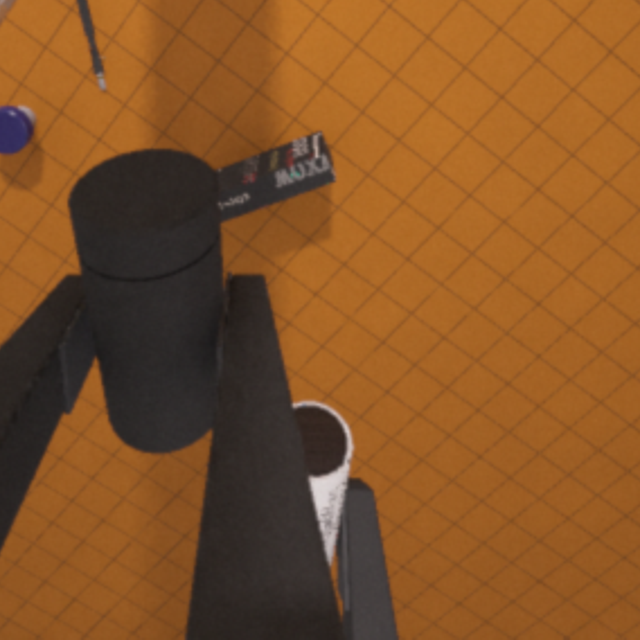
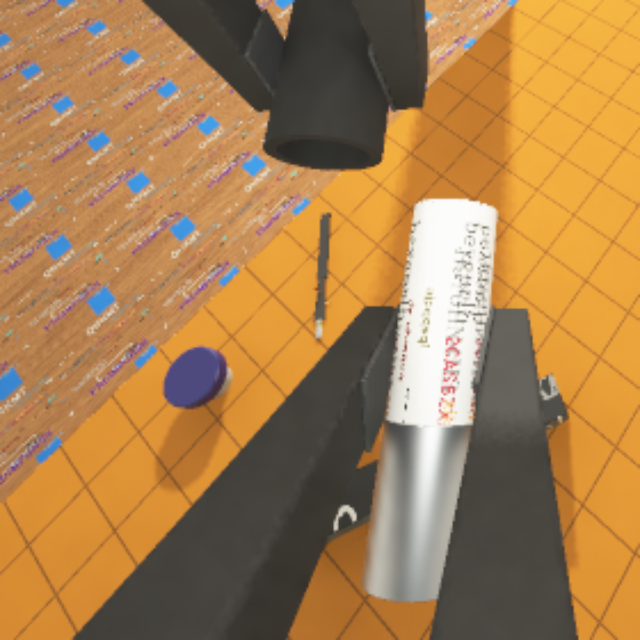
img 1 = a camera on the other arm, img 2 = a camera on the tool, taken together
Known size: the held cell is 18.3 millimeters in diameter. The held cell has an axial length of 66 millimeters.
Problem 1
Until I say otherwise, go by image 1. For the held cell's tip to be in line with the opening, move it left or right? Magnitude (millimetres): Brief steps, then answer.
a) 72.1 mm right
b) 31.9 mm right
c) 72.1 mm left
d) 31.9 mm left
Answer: Tip at [312, 438], opening at [168, 391]
Gap along the axis ≈ 13.6 mm
Pushed straight in, it lands at [314, 398]
Its miss has a component of 145.3 px right
Scale that way ≈ 4.55 px/mm
Offset = 145.3 / 4.55 = 31.9 mm
So: d
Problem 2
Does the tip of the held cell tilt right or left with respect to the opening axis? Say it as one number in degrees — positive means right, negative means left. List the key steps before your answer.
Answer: Tip at [312, 438]
10 mm back along its center line: [308, 465]
If it were straight, that would be at [311, 465]
The difference has a component of 2.3 px left
At about 4.19 px/mm, that's 2.3 / 4.19 = 0.5 mm
Its back end leans asin(0.5 / 10) = 3° that way, so its tip points right
So: +3
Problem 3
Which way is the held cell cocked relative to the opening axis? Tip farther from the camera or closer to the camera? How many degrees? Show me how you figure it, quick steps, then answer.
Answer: Tip at [312, 438]
10 mm back along its center line: [308, 465]
If it were straight, that would be at [311, 465]
The difference has a component of 0.3 px closer to the camera
At about 4.52 px/mm, that's 0.3 / 4.52 = 0.1 mm
Its back end leans asin(0.1 / 10) = 1° that way, so its tip points farther from the camera
So: 1° farther
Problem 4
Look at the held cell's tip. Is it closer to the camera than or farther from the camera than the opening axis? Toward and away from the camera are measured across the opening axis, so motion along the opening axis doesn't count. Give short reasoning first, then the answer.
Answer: Image 1: tip at [312, 438], opening at [168, 391]
Image 2: tip at [456, 208], opening at [324, 154]
Let g be the gap along the axis, d the offset away from image 1's camera, and s the offset to the right in image 1
s ≈ 31.9 mm
In image 1 it looks 16.4 mm out along the axis: 0.6 g - 0.78 d + 0.15 s = 16.4
In image 2 it looks 8.8 mm out along the axis: 0.95 g + 0.28 d - 0.09 s = 8.8
Solving: g = 13.6 mm, d = -4.4 mm
So: closer
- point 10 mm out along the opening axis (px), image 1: [172, 421]
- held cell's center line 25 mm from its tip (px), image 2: [443, 329]
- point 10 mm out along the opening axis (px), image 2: [318, 196]
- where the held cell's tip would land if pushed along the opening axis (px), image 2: [459, 150]
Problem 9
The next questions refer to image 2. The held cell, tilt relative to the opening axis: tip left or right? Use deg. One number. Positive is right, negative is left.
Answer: +3
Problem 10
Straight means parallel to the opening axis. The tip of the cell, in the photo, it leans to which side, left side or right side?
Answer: right
